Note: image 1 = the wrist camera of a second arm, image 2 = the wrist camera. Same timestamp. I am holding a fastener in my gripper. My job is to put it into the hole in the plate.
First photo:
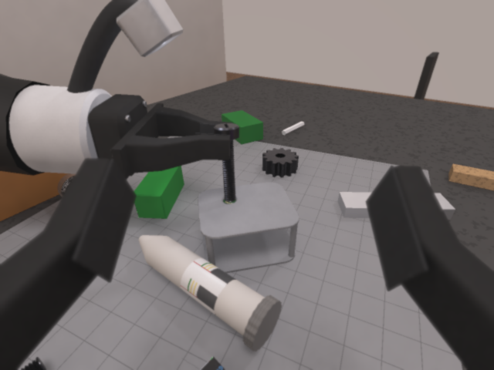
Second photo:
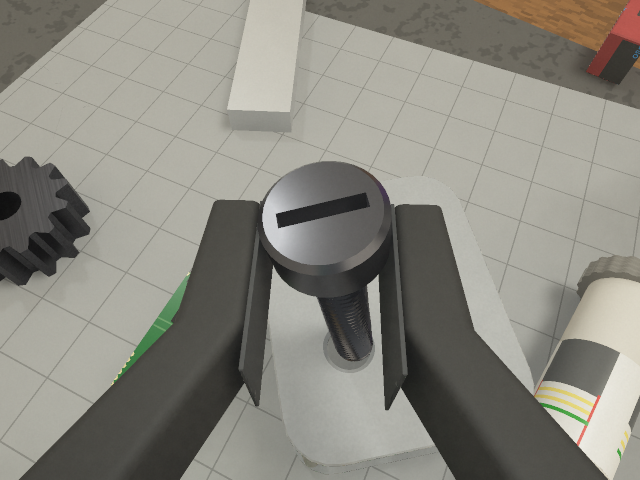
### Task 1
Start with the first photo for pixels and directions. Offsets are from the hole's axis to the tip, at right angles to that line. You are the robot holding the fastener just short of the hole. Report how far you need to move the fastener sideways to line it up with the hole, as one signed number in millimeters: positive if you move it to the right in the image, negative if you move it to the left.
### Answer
-1 mm
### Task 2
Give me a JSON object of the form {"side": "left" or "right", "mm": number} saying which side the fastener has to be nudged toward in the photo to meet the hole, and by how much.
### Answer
{"side": "left", "mm": 1}
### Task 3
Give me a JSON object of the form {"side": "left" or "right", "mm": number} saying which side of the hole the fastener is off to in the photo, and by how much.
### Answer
{"side": "right", "mm": 1}
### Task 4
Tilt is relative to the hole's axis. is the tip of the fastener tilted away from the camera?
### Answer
no
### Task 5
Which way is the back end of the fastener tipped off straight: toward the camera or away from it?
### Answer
The back end is tipped away from the camera.
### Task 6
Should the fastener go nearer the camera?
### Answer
No
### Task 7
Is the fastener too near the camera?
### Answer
Yes
